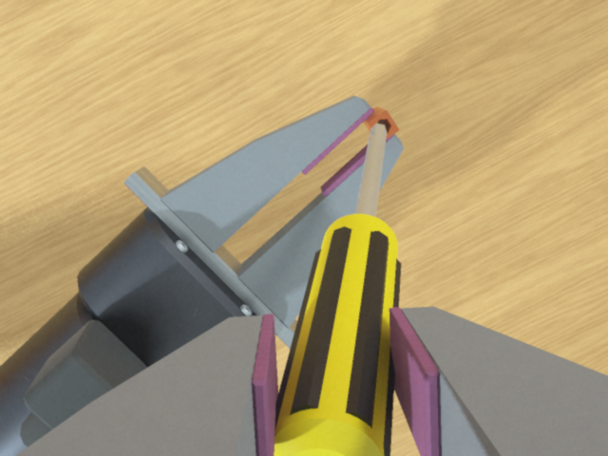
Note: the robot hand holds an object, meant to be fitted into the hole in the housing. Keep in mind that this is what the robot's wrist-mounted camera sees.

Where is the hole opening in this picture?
(383, 126)

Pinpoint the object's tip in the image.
(378, 130)

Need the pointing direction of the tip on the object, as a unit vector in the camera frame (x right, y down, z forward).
[0.16, -0.50, 0.85]

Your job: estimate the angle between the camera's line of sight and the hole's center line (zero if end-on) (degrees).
9

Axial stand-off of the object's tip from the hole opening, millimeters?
Can't tell exactly from nearly end-on: roughly 7 to 32 mm. A look from the side would settle it.

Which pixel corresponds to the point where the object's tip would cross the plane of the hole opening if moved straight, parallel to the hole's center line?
(374, 127)

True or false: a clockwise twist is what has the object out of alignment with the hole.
True

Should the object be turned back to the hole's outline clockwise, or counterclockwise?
counterclockwise

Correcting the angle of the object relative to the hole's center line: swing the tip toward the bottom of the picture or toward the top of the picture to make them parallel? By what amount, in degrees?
17° down

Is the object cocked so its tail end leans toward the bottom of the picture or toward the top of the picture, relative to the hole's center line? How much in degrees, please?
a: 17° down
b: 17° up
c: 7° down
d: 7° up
a

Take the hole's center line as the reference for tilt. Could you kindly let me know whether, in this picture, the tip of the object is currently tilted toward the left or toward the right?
The tip is tilted toward the right.

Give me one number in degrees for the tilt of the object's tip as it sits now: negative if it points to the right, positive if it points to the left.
-10°
